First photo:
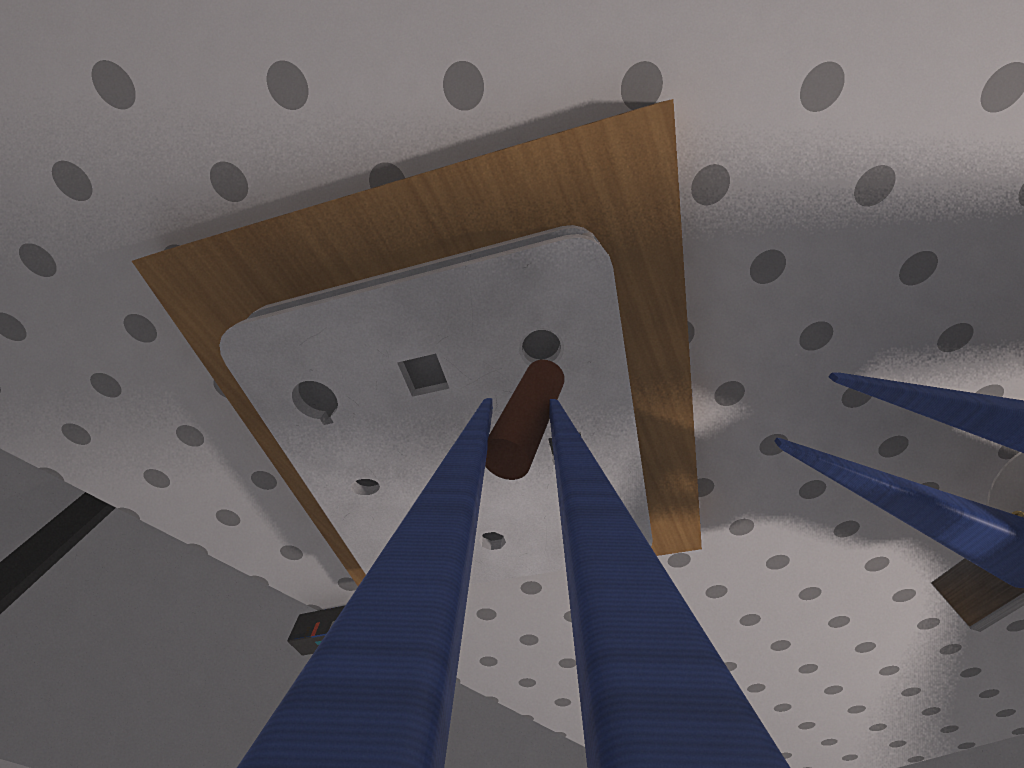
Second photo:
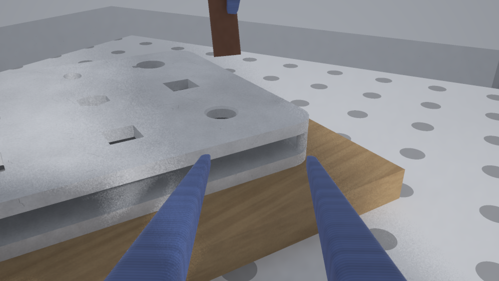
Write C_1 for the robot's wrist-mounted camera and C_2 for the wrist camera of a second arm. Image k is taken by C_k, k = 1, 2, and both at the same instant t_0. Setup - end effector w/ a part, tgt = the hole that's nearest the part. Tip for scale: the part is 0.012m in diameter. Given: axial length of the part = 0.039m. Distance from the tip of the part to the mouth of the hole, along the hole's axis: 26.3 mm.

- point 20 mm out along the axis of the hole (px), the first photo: (544, 376)
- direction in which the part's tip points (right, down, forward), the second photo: [0.09, 0.98, 0.19]
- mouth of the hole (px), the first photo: (541, 349)
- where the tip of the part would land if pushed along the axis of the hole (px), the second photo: (228, 111)
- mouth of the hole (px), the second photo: (221, 112)
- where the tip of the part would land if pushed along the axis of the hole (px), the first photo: (541, 340)
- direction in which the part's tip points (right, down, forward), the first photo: [0.30, -0.50, 0.81]
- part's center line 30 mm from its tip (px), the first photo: (516, 436)
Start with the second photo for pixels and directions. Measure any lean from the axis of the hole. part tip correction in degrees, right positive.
-5
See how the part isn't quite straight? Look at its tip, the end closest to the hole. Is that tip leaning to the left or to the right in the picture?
Right
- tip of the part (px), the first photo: (545, 377)
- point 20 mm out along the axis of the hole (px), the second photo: (220, 70)
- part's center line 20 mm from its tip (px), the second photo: (222, 8)
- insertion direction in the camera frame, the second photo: [-0.01, 0.90, 0.44]
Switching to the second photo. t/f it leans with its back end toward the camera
false
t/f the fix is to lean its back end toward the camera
true
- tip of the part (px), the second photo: (227, 55)
